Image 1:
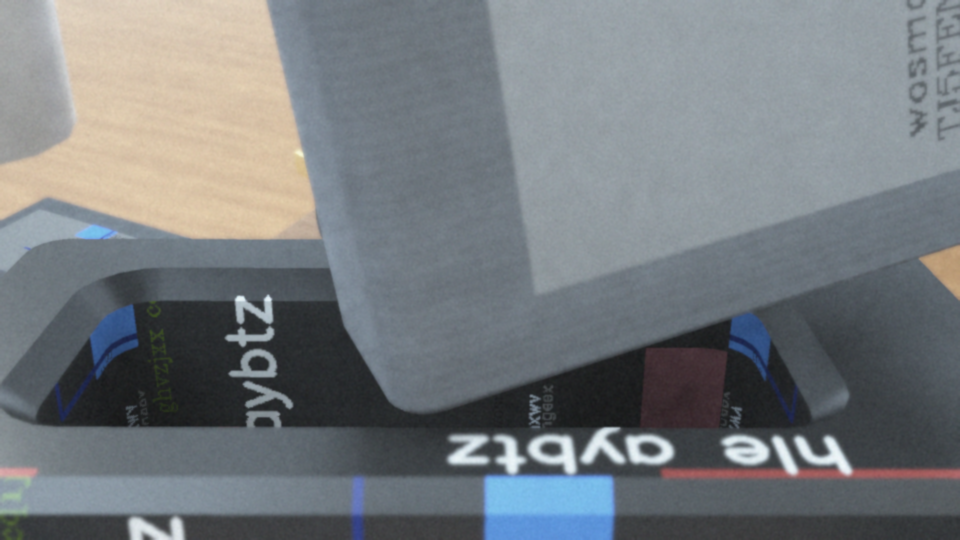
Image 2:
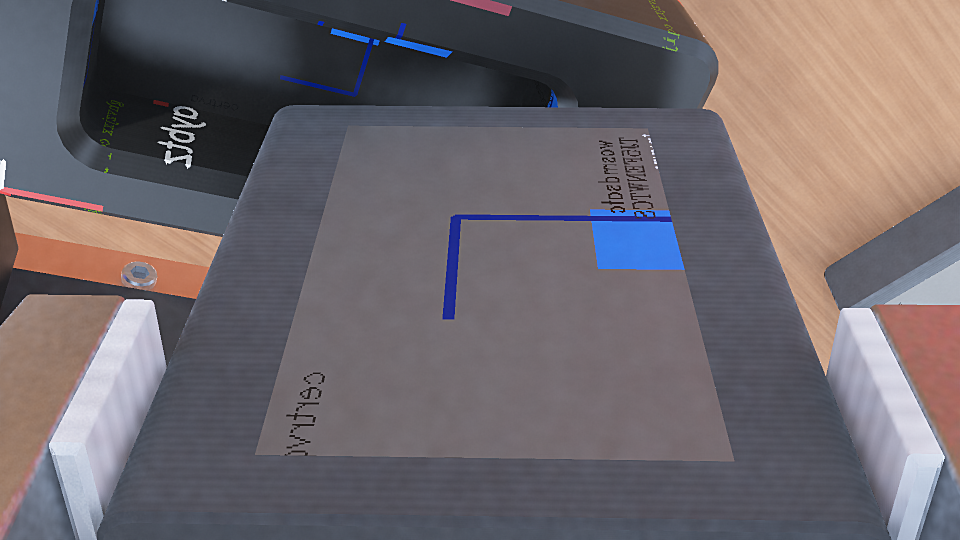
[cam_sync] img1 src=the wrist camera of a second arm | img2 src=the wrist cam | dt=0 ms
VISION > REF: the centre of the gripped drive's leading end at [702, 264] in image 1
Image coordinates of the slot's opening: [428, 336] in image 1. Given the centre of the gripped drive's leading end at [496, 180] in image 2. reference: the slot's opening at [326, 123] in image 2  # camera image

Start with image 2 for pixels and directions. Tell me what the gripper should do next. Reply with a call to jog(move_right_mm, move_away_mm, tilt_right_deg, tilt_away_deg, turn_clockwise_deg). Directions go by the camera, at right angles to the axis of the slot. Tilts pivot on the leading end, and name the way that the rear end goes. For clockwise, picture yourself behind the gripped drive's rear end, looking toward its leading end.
jog(-15.8, -6.8, 8, 6, 19)
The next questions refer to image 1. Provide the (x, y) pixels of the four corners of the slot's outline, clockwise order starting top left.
[112, 277], [753, 279], [831, 411], [11, 409]
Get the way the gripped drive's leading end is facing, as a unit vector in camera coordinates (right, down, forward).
[0.17, 0.92, 0.37]
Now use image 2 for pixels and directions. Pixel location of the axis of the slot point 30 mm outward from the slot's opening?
[336, 315]
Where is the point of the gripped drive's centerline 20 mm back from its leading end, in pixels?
[495, 291]
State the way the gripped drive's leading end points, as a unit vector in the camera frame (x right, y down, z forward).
[0.02, -0.54, 0.84]
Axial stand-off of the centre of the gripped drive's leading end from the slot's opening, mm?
4.8 mm
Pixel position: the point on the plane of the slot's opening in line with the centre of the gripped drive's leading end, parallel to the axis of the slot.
[490, 155]
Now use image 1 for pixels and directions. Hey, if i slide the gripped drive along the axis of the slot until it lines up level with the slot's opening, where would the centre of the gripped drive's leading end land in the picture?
[695, 332]
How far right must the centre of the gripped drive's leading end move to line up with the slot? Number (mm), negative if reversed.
-17.1
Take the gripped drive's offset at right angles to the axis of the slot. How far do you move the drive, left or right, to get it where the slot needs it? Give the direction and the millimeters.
17.1 mm left
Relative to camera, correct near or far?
Near
